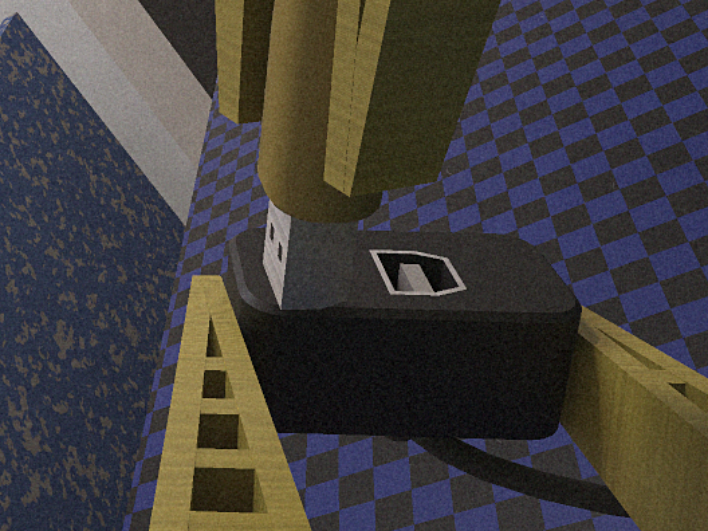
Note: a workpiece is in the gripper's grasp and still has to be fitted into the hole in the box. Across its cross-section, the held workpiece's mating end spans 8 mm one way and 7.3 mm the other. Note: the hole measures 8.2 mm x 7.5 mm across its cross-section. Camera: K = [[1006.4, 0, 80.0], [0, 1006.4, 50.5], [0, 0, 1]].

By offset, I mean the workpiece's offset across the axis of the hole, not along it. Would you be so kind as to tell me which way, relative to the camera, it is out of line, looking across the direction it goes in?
Toward the camera
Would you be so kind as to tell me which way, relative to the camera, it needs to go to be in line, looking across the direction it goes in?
Away from the camera
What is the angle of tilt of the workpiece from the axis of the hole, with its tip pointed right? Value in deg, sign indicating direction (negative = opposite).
-1
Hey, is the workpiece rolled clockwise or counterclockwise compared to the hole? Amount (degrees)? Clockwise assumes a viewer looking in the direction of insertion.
5 degrees counterclockwise
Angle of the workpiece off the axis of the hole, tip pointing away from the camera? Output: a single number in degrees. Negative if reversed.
4
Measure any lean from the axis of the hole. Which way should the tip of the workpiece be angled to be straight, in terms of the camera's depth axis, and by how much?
Toward the camera, 4°
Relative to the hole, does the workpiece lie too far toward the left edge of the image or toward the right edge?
It lies too far toward the left edge.
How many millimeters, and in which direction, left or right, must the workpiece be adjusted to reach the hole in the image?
11.6 mm, right
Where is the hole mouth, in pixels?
(418, 272)
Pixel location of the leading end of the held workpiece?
(305, 286)
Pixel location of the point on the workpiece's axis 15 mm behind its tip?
(320, 163)
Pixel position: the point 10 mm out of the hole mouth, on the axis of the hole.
(429, 193)
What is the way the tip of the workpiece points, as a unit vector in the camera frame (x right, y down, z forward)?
[-0.01, 0.92, 0.40]
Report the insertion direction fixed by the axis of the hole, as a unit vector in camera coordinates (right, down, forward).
[-0.01, 0.94, 0.33]
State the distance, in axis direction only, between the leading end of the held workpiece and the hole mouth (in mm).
2.8
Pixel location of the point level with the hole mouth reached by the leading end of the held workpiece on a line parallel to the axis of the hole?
(302, 309)
